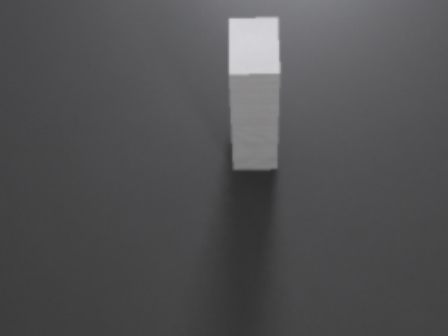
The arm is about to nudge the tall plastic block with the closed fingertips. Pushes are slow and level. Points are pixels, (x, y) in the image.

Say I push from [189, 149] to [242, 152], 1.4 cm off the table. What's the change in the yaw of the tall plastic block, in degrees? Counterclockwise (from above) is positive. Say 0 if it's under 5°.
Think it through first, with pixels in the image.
In the image, it goes mostly right.
The center of mass is at [254, 98]. Projected to the push's height, it's at [254, 130].
The push's line passes below the center of mass.
Pushing right, below the center of mass, turns it counterclockwise.
Answer: 18
